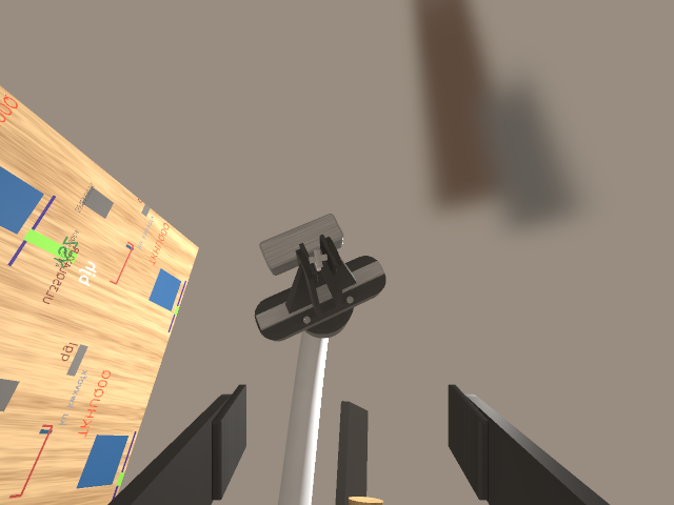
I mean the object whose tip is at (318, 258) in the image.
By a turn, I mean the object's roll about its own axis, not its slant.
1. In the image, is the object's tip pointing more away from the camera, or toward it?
Toward

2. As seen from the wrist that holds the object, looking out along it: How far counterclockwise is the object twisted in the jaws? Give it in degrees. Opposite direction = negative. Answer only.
13

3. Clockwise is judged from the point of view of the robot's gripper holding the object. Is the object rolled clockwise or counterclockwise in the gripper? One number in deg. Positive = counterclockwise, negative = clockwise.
13

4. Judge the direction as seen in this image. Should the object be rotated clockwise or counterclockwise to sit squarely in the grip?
Counterclockwise
